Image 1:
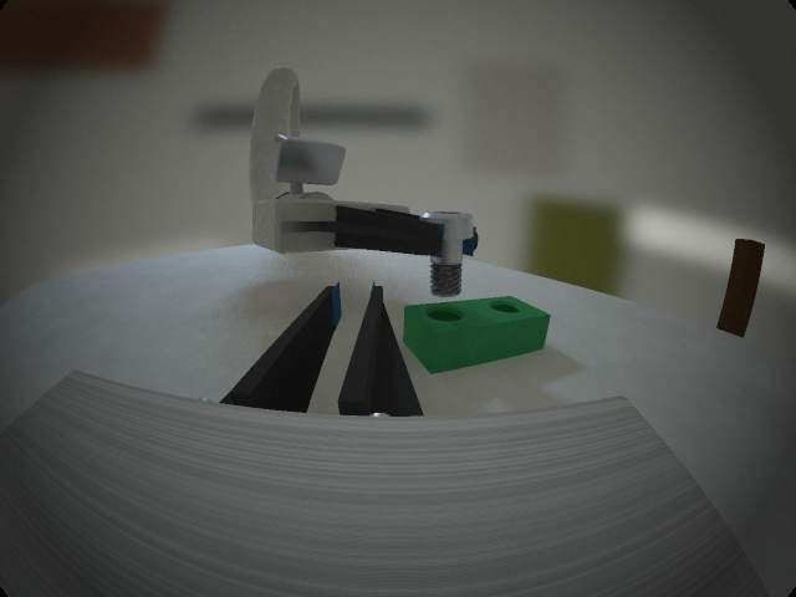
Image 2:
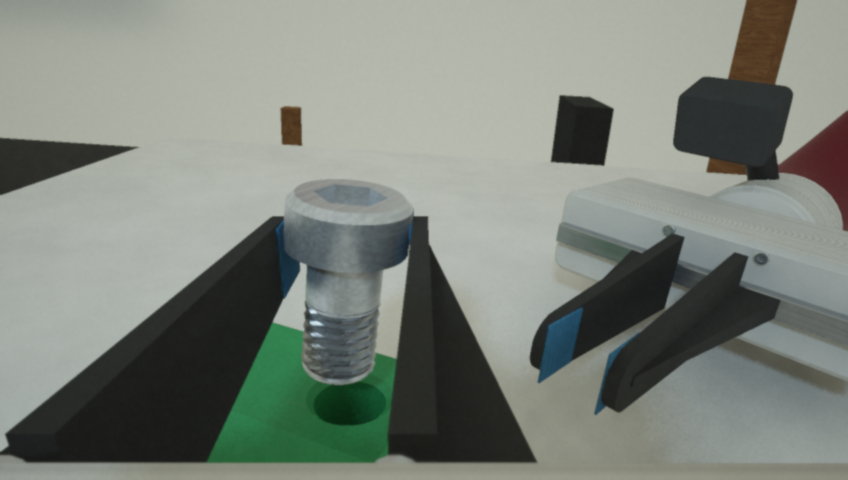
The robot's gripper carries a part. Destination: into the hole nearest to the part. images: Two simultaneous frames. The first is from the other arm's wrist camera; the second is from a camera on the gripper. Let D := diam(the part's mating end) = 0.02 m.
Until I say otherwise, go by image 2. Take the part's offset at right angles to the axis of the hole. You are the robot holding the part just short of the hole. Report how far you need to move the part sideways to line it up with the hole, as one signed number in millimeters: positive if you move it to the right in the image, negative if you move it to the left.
+3.3 mm
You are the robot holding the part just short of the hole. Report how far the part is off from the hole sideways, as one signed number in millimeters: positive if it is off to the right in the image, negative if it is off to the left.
-3.3 mm
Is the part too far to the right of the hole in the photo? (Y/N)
N
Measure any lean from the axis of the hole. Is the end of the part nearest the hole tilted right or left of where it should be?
left
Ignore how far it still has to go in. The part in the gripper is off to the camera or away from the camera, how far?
To the camera, 2.3 mm.
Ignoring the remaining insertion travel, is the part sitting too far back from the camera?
No.
